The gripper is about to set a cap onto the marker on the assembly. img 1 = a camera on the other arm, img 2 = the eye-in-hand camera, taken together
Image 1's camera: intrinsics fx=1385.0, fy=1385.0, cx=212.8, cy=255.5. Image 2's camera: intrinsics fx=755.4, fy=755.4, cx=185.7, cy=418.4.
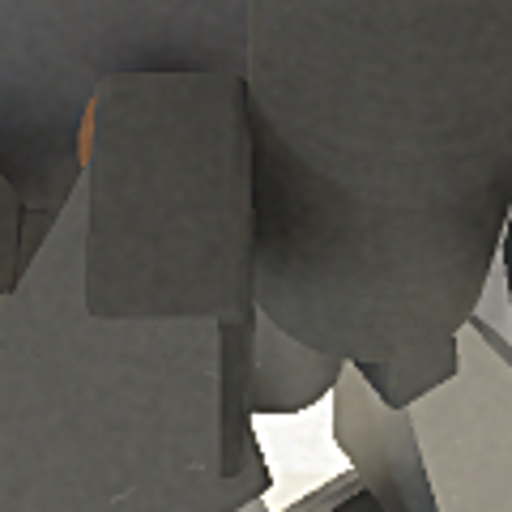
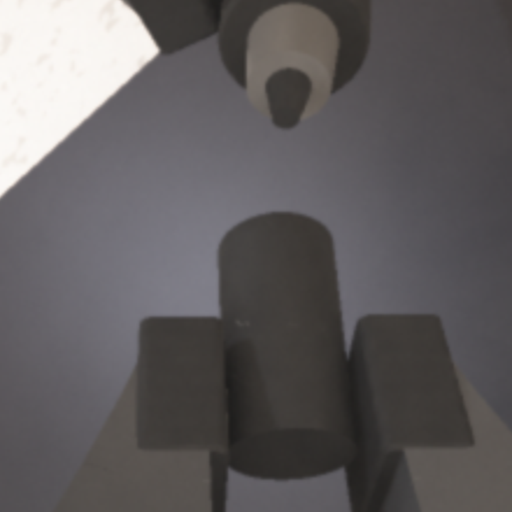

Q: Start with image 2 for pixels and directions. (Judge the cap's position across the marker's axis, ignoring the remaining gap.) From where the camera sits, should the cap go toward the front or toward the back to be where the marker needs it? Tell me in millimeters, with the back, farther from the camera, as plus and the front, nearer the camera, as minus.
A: -16.5 mm
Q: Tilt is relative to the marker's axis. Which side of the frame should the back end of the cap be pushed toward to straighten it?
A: Left
